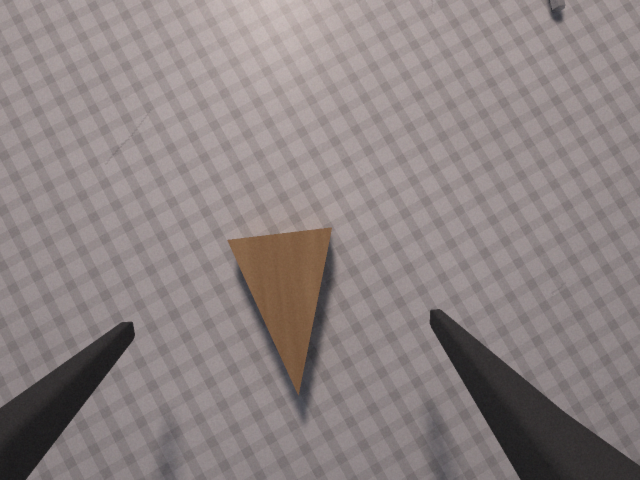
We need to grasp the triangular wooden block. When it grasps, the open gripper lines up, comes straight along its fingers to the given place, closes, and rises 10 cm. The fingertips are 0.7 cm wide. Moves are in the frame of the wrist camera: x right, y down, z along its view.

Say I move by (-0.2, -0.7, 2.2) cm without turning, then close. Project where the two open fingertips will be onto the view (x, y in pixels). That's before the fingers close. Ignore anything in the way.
(156, 296) and (408, 286)

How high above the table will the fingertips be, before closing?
1.4 cm

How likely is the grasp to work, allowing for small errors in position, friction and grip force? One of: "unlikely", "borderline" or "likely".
borderline
